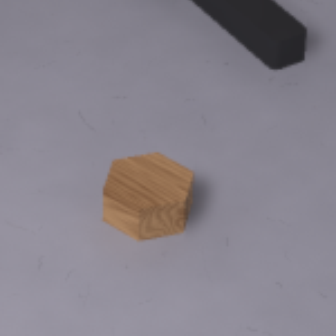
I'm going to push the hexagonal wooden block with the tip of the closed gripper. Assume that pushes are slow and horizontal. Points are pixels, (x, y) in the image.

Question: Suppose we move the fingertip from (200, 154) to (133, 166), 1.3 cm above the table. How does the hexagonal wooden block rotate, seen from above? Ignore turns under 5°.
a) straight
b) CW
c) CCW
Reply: c
